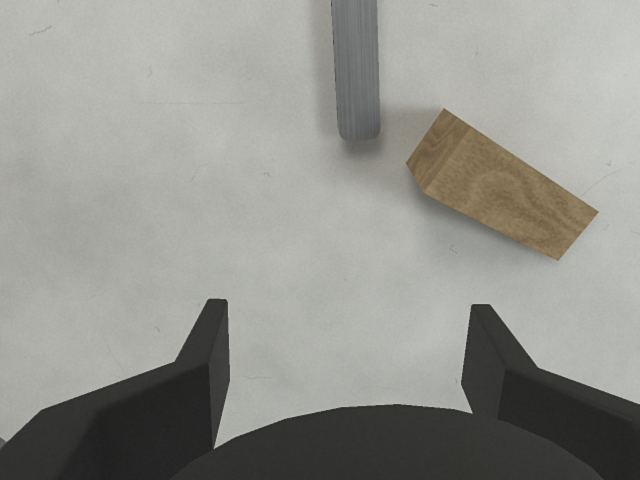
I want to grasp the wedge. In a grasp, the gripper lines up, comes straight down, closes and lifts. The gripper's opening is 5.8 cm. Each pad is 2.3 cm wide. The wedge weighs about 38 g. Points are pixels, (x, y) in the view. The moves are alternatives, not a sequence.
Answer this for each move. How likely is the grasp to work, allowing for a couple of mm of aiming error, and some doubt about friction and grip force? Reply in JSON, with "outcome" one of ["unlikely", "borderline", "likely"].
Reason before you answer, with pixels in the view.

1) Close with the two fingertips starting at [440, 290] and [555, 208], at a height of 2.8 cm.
Way in: clear.
The fingers overlap it by 0.1 cm from their tips.
They meet a corner or a slope.
That's too steep for friction to hold.
Answer: {"outcome": "unlikely"}

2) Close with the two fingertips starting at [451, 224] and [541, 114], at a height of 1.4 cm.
Way in: clear.
The fingers overlap it by 2.5 cm from their tips.
Width at the pads: 2.8 cm
Once gripped, the pads press on it head-on.
Weight: about 38 g
Center of mass: [490, 181], 0.1 cm horizontally from the middle of where it's gripped
The pads can hold that.
Answer: {"outcome": "likely"}
